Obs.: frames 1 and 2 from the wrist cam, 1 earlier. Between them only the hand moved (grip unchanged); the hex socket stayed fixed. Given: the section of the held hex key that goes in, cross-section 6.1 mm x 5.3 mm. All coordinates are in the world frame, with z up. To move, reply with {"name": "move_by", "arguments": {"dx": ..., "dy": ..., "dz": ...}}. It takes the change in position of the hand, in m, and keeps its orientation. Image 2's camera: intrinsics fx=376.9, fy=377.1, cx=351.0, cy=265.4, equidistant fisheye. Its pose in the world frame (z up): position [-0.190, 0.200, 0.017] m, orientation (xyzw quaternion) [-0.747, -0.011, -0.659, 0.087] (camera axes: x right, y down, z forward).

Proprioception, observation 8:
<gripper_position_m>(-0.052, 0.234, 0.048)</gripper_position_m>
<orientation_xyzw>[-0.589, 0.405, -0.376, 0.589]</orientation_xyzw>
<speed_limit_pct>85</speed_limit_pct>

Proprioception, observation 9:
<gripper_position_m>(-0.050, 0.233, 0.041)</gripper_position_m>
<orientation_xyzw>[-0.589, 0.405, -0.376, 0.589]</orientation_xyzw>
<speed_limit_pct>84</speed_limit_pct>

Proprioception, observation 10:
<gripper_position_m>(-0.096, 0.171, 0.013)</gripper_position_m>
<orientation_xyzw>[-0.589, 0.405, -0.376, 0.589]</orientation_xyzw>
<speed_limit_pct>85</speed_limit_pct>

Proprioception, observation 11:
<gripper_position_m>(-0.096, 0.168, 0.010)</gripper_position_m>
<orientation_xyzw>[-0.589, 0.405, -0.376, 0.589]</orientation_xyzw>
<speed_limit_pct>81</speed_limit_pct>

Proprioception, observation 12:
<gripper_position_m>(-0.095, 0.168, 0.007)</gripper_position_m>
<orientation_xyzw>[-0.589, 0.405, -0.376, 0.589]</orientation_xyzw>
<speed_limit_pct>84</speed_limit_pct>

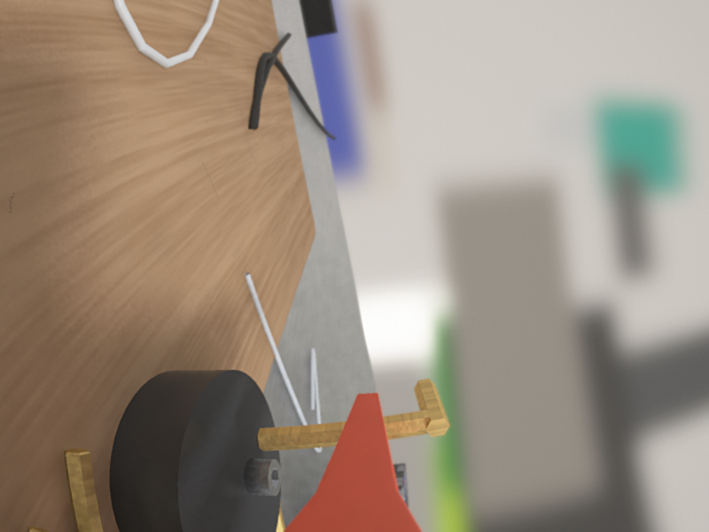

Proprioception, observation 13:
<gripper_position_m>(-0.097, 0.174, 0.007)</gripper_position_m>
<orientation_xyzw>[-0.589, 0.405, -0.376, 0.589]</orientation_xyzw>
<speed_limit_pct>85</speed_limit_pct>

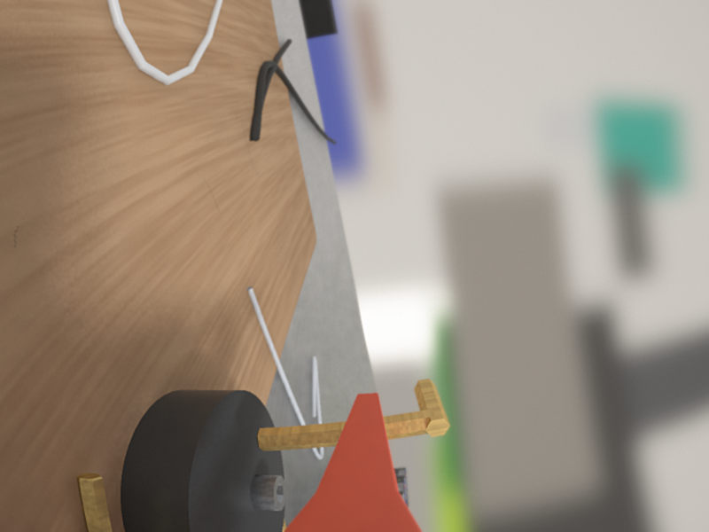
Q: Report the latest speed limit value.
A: 85%
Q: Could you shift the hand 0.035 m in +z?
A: {"name": "move_by", "arguments": {"dx": 0.000, "dy": 0.000, "dz": 0.035}}
